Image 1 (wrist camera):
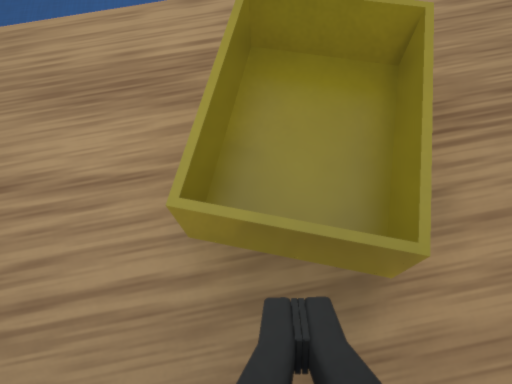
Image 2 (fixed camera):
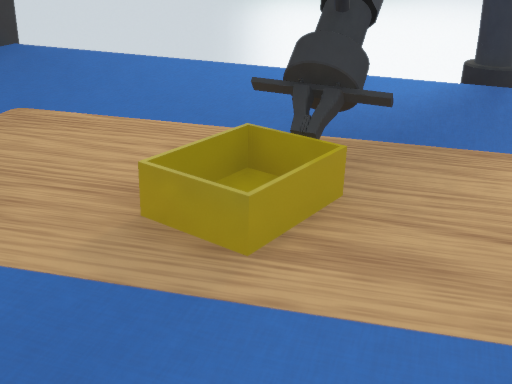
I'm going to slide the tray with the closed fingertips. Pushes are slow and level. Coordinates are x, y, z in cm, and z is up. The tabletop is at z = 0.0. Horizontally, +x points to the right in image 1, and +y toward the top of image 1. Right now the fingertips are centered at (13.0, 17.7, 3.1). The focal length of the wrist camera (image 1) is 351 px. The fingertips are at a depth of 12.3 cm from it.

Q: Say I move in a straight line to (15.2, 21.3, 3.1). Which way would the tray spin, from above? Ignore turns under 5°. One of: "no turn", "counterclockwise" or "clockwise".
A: counterclockwise

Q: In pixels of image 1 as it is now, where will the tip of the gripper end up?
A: (349, 216)

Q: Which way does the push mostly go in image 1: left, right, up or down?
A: up

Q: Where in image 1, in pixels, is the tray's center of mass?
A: (310, 126)

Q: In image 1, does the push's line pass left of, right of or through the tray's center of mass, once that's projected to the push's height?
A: Right of it
